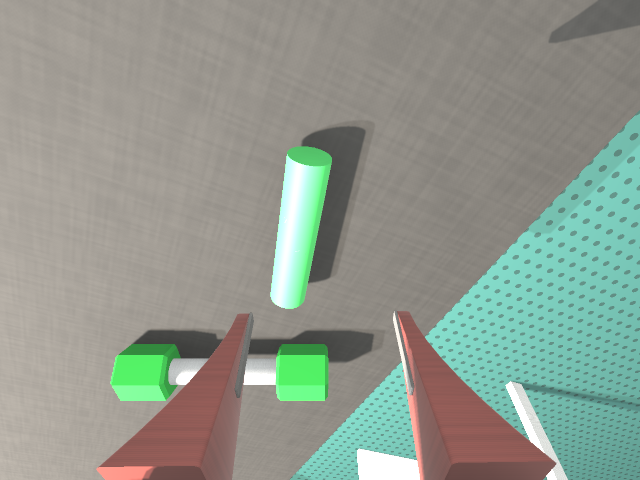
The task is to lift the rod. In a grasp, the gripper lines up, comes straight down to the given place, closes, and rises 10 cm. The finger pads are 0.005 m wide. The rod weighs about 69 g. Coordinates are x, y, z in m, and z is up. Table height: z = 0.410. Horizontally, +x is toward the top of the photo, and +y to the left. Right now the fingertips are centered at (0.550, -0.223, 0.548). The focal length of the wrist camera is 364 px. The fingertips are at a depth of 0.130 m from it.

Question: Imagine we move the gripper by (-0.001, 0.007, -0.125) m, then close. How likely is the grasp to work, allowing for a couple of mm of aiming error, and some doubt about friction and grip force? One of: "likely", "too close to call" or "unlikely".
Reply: likely

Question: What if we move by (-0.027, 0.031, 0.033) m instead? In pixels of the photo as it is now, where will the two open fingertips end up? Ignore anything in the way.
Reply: (152, 450) and (305, 448)

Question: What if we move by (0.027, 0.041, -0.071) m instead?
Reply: (181, 162) and (287, 160)

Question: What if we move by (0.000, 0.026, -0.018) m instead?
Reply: (194, 281) and (320, 279)

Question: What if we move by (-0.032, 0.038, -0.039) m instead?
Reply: (195, 300) and (296, 298)

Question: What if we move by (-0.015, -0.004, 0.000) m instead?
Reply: (267, 342) and (398, 340)

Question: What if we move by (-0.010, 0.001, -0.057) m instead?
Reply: (270, 242) and (370, 240)

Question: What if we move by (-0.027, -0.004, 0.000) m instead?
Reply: (271, 362) and (395, 360)
